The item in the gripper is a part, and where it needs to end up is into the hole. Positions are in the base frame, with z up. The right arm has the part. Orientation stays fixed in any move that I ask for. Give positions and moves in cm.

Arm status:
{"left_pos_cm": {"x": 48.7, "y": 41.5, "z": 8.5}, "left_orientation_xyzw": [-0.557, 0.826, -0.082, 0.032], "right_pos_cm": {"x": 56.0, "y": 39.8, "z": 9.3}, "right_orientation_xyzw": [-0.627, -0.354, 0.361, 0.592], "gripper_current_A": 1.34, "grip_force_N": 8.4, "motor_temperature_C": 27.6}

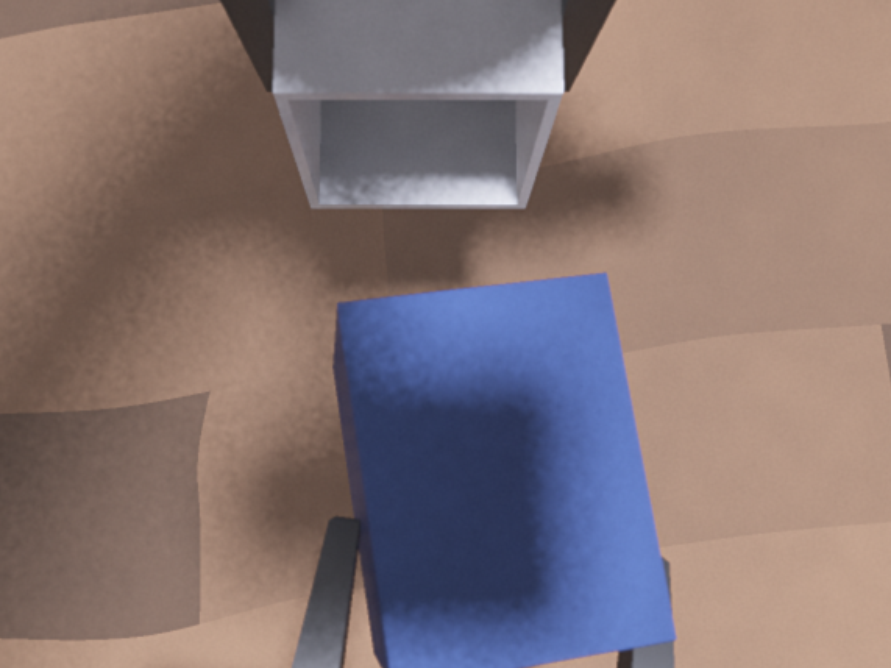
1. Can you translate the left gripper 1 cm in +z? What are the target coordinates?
{"x": 48.7, "y": 41.5, "z": 9.5}
